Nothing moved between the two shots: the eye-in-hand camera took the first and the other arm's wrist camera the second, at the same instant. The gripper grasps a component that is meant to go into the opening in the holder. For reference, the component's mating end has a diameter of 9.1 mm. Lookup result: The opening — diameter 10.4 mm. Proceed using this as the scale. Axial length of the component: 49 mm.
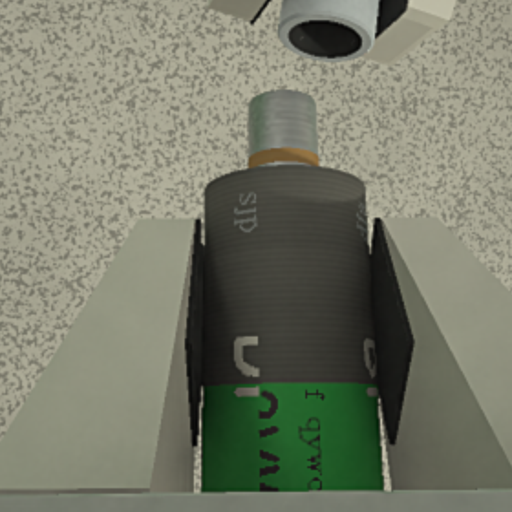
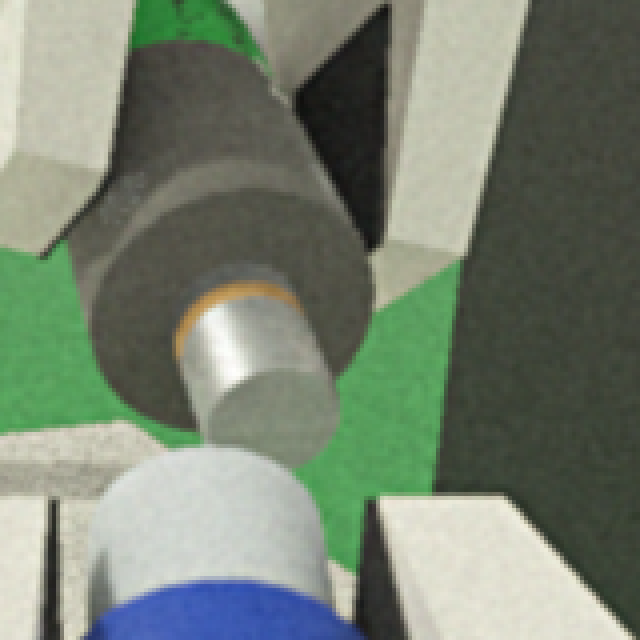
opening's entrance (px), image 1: (325, 39)
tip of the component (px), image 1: (281, 104)
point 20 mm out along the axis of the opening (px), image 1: (306, 175)
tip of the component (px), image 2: (273, 423)
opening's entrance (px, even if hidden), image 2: (204, 539)
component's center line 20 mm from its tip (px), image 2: (211, 259)
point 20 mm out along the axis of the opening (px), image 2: (190, 359)
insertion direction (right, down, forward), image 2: [0.00, 0.59, -0.81]
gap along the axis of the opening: 11.4 mm
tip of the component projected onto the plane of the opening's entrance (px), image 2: (290, 532)
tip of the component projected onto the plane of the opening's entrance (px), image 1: (293, 28)
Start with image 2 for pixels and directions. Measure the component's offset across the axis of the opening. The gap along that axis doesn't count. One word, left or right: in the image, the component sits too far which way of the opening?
right
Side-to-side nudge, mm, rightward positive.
-4.9 mm
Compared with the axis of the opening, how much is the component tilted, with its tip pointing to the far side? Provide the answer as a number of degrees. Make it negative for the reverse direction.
5
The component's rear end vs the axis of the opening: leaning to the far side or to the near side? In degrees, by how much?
5° to the near side
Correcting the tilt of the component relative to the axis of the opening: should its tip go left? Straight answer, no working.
yes
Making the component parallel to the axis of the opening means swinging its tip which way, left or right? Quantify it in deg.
8° left
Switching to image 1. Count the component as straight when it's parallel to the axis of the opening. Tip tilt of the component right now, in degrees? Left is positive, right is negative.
+9°
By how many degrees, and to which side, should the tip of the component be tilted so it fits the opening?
9° to the right
